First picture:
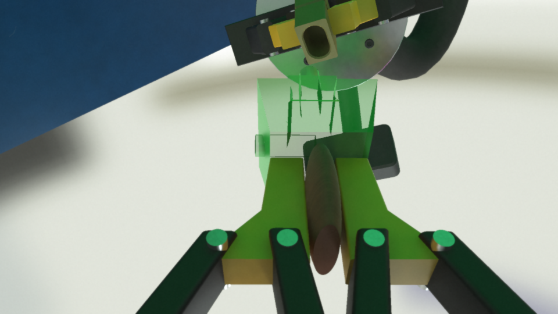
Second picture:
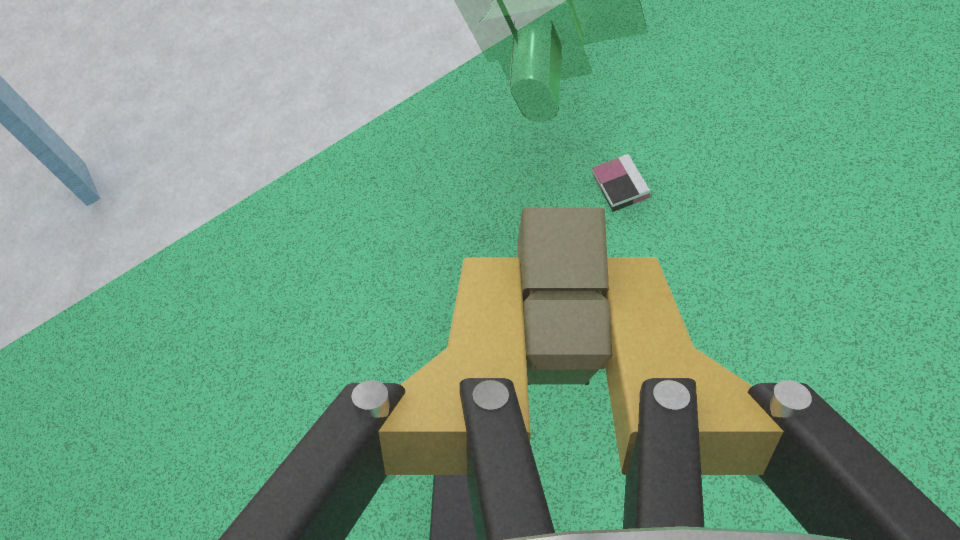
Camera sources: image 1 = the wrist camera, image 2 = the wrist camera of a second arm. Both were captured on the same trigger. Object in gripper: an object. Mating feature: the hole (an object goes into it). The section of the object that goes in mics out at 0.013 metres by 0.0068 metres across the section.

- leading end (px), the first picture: (308, 81)
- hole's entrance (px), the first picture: (316, 42)
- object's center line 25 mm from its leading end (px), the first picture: (313, 125)
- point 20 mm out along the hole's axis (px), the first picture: (318, 75)
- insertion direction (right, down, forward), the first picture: [0.02, -0.77, 0.64]
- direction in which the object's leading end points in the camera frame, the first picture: [-0.01, -0.67, 0.74]
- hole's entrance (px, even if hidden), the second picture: (557, 228)
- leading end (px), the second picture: (534, 101)
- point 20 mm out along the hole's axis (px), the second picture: (554, 117)
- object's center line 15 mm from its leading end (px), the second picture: (538, 33)
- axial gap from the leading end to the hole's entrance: 24.3 mm
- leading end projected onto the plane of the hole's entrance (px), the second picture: (537, 233)
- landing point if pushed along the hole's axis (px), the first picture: (307, 40)
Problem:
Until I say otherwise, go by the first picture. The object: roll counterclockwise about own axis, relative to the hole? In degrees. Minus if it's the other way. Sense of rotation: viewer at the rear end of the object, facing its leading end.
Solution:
-21
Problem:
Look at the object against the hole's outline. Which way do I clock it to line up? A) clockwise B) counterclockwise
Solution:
B
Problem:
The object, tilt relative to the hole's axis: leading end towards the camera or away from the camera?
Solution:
away
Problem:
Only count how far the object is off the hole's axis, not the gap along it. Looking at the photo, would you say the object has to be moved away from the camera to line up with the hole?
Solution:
Yes
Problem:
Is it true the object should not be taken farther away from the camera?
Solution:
No
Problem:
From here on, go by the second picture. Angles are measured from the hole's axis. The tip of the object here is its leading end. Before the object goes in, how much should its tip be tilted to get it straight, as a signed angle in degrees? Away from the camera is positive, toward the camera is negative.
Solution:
+7°
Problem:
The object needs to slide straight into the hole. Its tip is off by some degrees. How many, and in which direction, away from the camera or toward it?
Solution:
7 degrees, toward the camera.
